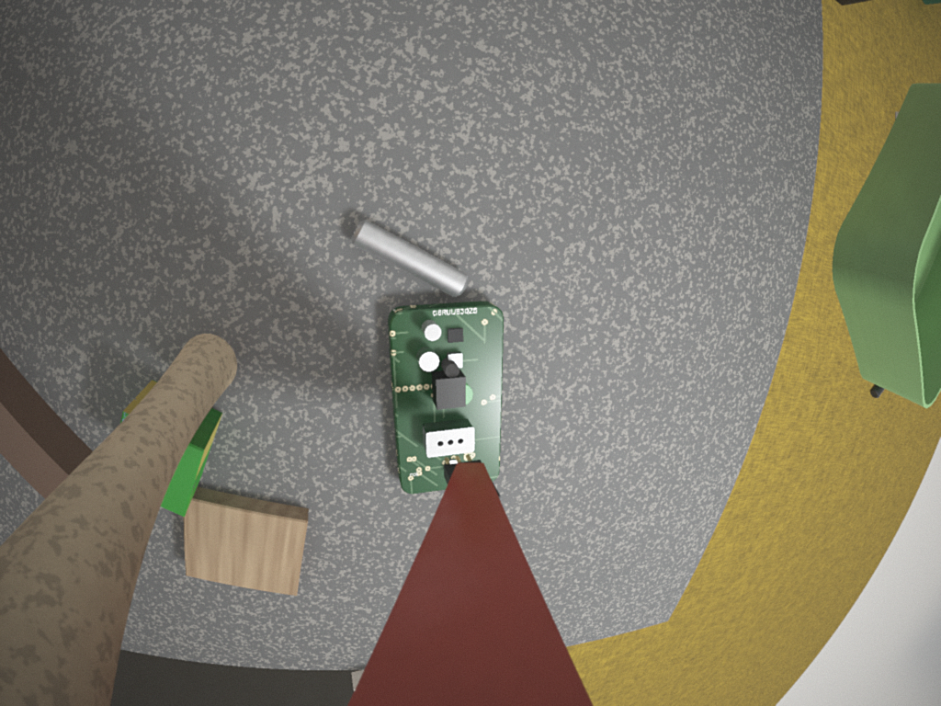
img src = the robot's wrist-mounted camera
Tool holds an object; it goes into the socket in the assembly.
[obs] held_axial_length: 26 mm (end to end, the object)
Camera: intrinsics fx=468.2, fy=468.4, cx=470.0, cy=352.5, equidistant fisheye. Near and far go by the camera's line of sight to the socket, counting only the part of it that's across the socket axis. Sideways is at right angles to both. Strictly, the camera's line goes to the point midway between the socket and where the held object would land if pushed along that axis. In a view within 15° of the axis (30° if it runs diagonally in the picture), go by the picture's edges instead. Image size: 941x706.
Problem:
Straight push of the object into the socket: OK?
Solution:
Yes. It's lined up and straight, so push it straight in.
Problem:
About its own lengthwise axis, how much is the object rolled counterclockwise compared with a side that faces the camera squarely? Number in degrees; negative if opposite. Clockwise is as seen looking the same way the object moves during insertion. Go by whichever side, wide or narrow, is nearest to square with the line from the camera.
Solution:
-21
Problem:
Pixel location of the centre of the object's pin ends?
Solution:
(457, 457)
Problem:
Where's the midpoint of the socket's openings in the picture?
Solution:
(450, 442)
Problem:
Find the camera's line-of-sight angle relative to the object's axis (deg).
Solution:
34
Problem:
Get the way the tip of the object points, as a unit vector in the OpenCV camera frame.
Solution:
[-0.26, -0.31, 0.91]
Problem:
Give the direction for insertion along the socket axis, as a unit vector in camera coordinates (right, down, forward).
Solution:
[-0.26, -0.30, 0.92]
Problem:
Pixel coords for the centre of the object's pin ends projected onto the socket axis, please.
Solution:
(457, 457)
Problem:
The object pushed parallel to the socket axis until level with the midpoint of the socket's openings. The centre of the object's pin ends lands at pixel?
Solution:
(449, 442)
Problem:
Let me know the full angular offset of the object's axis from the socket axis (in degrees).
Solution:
1
